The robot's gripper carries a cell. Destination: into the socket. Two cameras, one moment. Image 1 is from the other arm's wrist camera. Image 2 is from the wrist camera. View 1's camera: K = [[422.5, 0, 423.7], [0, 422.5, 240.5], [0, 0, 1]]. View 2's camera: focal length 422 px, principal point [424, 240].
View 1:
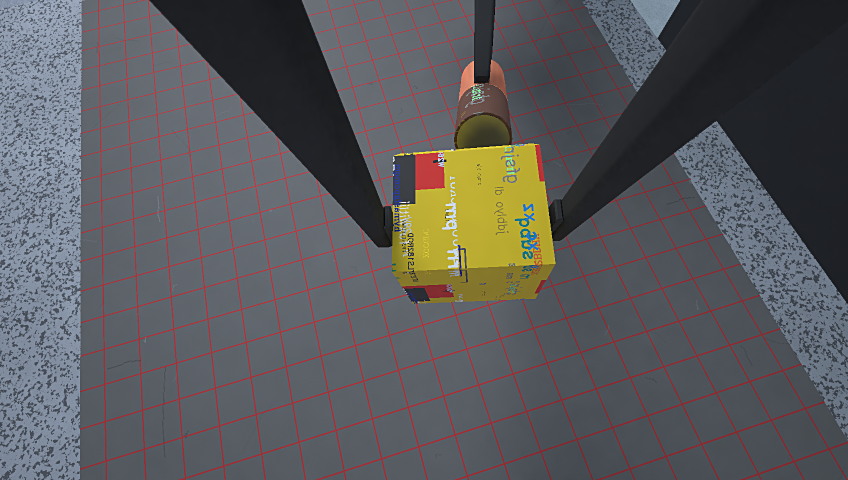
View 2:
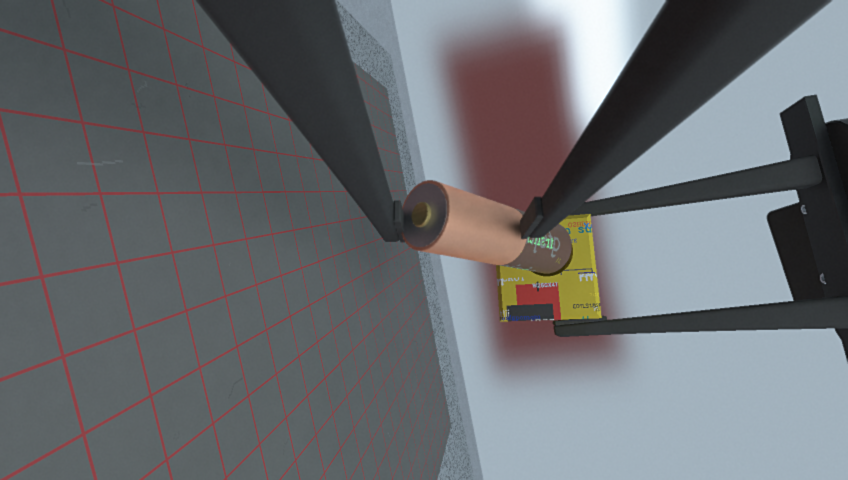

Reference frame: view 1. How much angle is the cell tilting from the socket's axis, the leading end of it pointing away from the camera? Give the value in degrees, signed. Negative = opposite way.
-32.2
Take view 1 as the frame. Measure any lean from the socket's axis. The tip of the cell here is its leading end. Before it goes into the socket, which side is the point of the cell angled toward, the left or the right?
It's angled toward the left.
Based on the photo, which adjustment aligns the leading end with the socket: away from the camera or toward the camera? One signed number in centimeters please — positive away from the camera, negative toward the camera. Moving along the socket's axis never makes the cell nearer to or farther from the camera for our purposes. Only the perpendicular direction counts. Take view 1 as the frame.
-0.01
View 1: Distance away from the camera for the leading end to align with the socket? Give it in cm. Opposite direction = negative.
-0.01
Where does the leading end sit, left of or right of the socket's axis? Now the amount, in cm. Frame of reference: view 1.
left, 0.05 cm
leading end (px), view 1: [482, 140]
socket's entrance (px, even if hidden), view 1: [486, 175]
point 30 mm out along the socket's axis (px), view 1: [481, 105]
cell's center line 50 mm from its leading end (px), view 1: [482, 94]
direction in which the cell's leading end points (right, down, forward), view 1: [-0.11, 0.61, -0.79]
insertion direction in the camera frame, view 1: [0.02, 0.94, -0.35]
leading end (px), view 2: [547, 247]
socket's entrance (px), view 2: [546, 251]
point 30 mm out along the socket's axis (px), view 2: [549, 240]
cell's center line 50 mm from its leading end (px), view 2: [467, 226]
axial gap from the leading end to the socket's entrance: 1.46 cm
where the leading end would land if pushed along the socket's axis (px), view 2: [546, 252]
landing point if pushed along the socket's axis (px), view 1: [485, 175]
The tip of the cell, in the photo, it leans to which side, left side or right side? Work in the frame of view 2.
right
